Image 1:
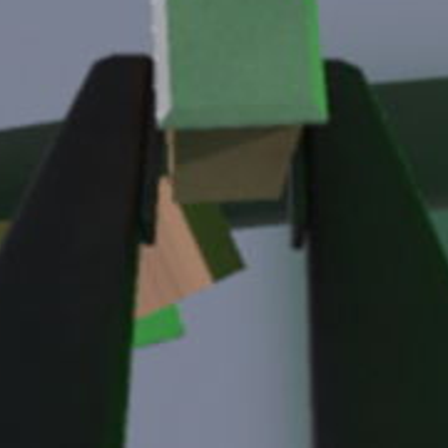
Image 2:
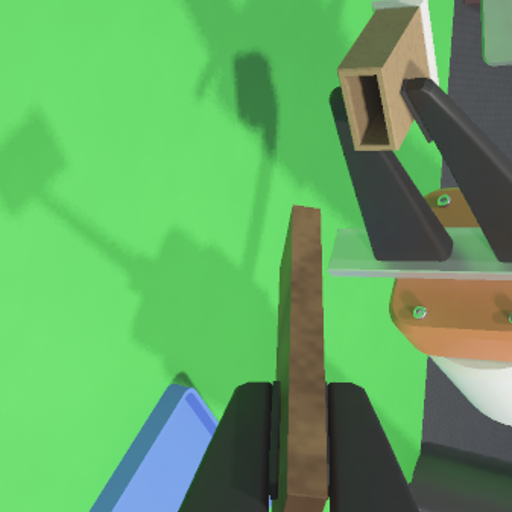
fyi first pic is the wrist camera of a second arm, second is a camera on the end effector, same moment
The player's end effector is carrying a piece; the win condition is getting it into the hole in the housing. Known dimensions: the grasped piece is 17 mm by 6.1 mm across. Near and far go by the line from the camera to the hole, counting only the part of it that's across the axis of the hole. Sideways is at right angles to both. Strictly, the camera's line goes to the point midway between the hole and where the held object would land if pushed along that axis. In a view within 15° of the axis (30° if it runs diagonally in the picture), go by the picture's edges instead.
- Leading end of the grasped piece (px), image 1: x=206, y=221
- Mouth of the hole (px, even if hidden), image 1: x=219, y=104
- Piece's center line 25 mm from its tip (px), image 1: x=144, y=257
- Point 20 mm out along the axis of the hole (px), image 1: x=212, y=153
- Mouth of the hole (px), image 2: x=367, y=111
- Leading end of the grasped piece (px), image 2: x=299, y=238
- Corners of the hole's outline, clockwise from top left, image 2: x=344, y=76, x=376, y=74, x=389, y=145, x=359, y=145
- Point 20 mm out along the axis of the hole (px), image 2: x=340, y=157
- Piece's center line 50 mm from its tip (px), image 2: x=298, y=406
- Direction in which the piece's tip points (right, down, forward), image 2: [0.03, -0.70, 0.72]
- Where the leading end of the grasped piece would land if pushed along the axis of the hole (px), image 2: x=369, y=118
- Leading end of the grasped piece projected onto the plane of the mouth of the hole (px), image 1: x=219, y=121

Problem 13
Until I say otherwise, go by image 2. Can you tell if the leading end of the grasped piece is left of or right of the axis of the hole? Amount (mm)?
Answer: Right, 1.3 mm

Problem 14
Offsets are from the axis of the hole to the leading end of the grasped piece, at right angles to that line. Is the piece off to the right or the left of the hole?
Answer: It's off to the right.

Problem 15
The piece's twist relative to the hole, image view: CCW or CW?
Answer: CW

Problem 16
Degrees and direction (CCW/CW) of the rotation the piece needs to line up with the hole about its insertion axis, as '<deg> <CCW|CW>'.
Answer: 24 CCW

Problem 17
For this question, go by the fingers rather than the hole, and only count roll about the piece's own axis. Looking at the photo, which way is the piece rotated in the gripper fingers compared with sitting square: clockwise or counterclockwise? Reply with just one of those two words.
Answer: clockwise

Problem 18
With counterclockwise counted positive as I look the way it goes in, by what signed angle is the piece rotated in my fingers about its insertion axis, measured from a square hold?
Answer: -10°

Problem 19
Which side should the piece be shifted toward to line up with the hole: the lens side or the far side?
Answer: the lens side

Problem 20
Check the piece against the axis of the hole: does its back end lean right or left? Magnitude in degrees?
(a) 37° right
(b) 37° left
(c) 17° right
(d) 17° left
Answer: c

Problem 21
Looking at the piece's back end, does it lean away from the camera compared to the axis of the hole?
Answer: No

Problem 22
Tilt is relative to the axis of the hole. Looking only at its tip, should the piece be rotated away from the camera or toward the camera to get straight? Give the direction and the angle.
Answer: Toward the camera, 14°
